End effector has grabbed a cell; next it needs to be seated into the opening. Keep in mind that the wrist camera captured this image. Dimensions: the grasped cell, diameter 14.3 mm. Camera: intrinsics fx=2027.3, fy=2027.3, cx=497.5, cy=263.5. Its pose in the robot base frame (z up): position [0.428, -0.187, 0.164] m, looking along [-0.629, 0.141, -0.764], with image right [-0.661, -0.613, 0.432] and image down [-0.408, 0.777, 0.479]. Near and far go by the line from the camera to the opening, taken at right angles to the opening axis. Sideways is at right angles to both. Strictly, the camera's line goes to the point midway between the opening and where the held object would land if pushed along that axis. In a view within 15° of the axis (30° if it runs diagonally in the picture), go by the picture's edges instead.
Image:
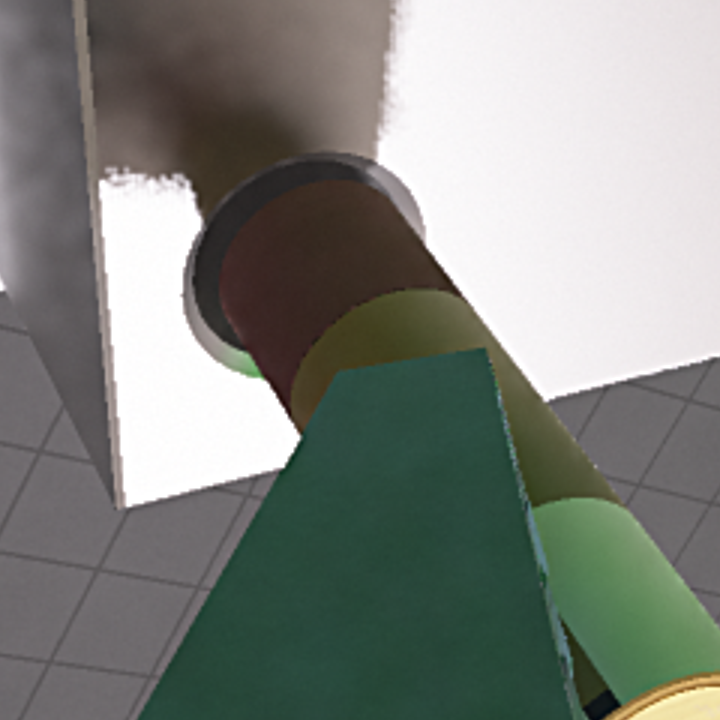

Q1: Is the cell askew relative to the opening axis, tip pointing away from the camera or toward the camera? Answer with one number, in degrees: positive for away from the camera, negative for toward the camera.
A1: -4.5
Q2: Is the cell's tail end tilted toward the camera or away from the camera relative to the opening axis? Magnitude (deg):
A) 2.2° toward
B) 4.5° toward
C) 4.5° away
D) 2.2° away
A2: C
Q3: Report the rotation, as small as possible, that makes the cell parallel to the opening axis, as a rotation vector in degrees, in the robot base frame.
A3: [3, 4, 0]
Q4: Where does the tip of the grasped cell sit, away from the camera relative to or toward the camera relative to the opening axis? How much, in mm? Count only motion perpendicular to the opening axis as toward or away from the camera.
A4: Toward, 5.1 mm
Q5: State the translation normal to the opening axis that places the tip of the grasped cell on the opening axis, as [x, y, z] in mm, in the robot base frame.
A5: [-4.6, 2.3, 0.0]
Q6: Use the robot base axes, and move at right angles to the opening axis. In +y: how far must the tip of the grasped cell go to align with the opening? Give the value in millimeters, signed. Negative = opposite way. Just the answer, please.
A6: 2.3
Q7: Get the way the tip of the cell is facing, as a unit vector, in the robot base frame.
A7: [0.06, -0.06, -1.00]
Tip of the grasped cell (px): (312, 263)
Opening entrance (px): (306, 269)
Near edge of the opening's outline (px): (250, 194)
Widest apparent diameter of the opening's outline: 226 px
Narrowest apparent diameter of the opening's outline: 180 px
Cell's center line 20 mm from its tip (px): (429, 434)
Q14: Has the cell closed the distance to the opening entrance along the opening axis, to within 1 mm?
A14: No
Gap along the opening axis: 6.6 mm
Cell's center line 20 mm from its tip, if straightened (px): (427, 414)
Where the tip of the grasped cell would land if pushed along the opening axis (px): (280, 220)
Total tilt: 4.8°
